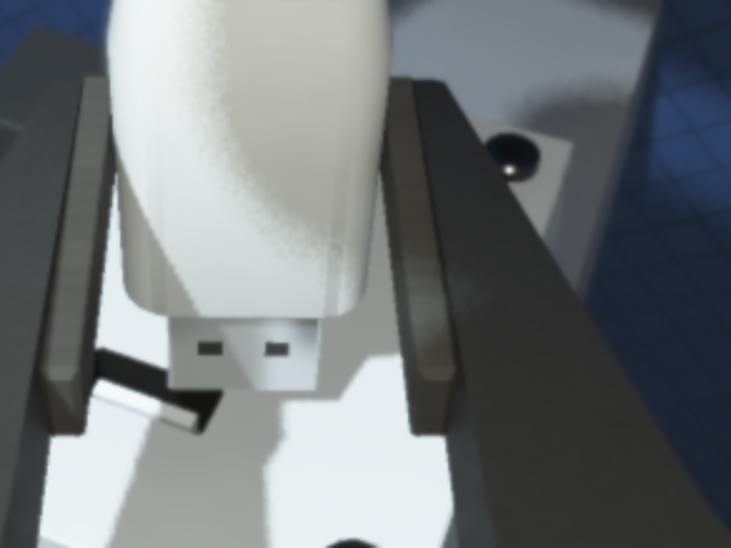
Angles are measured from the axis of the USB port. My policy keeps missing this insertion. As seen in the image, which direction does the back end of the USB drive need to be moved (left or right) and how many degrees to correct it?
Left, 1.9 degrees
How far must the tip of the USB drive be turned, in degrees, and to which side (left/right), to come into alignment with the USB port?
1.9 degrees, right
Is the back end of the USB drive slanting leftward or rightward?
It slants rightward.
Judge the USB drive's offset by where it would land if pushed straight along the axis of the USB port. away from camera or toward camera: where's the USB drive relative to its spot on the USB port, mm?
toward camera, 4 mm
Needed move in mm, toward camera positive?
-4 mm
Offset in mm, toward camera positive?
4 mm
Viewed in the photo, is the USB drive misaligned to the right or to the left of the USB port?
Right
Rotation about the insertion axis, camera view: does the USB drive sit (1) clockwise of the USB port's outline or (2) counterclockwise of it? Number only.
2
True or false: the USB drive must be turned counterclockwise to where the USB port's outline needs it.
False
